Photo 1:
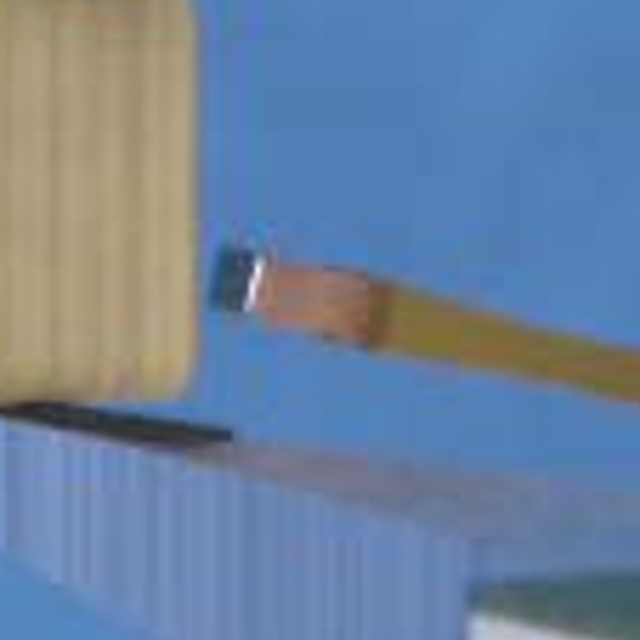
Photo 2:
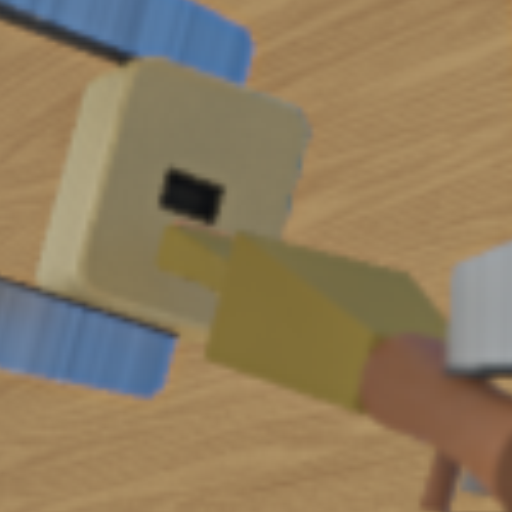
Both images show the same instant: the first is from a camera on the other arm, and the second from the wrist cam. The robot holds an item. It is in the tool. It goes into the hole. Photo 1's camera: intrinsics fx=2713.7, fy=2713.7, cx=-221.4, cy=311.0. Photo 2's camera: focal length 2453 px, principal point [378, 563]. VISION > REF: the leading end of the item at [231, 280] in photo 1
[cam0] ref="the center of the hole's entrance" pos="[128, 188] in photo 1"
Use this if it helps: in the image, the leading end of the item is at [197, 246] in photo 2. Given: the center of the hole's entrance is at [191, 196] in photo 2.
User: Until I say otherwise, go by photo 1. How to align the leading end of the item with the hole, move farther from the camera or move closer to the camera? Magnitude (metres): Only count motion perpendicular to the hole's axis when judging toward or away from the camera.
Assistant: Farther, 0.0001 m
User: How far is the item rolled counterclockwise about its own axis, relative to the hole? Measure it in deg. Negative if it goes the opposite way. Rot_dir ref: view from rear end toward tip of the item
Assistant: 4
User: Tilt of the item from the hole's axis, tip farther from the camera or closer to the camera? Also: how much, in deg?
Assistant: Farther, 1°
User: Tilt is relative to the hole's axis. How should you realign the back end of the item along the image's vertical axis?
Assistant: Tilt it up
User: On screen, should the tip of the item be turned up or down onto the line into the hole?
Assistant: down
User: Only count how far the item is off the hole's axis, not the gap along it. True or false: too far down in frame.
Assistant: True
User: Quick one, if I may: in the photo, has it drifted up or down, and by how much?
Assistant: Down, 6.0 mm
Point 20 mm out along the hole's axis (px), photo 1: [405, 186]
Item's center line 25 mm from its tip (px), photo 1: [563, 359]
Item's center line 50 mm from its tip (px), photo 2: [341, 338]
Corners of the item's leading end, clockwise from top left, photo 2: [172, 218], [232, 233], [221, 273], [162, 259]
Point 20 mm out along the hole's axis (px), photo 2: [258, 180]
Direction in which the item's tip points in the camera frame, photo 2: [-0.31, -0.27, 0.91]
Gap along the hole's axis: 0.0072 m
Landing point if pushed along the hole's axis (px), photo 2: [174, 250]
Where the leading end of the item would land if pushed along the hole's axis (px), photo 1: [130, 281]
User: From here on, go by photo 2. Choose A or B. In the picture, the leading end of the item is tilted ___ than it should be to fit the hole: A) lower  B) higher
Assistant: B
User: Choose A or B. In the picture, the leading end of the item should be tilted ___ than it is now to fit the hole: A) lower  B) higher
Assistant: A
